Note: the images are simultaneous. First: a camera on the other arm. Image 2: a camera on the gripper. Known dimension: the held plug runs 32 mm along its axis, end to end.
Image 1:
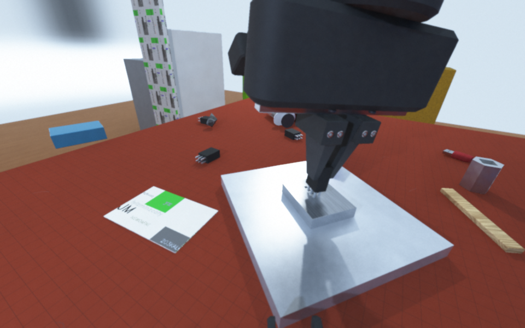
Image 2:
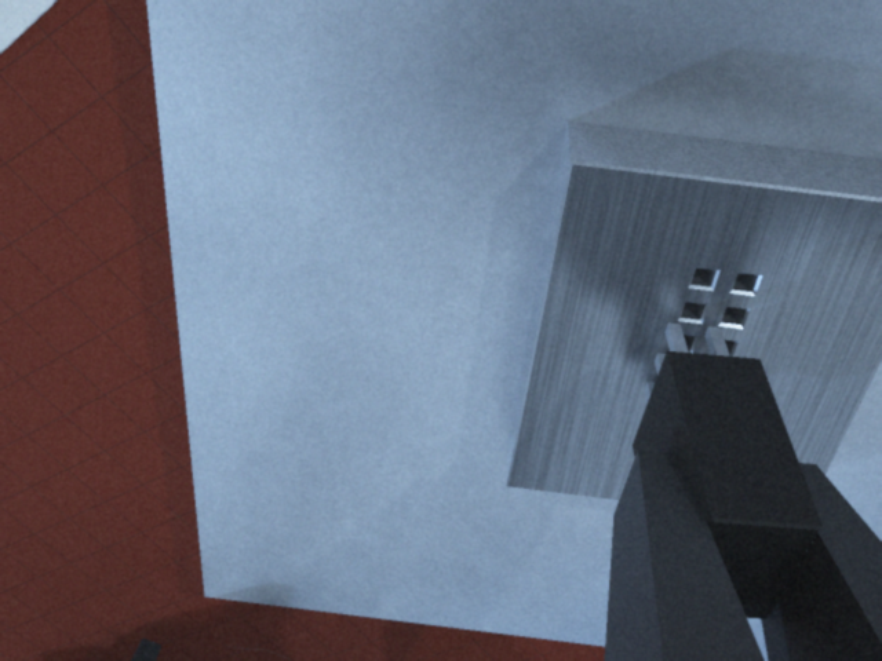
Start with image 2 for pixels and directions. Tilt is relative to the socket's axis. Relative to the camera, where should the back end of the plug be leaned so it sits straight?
Toward the camera

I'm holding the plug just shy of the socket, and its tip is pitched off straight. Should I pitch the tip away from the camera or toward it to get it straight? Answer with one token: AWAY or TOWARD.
AWAY

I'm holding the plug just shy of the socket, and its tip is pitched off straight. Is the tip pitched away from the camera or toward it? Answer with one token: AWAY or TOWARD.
TOWARD

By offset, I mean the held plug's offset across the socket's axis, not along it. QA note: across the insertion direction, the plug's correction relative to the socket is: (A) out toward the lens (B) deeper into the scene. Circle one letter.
A

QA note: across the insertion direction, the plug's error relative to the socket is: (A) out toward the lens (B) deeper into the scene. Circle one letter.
B

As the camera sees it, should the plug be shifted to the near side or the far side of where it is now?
the near side

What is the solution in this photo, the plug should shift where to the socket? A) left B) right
B

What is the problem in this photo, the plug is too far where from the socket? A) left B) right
A

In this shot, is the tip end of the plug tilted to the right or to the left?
It's tilted to the left.
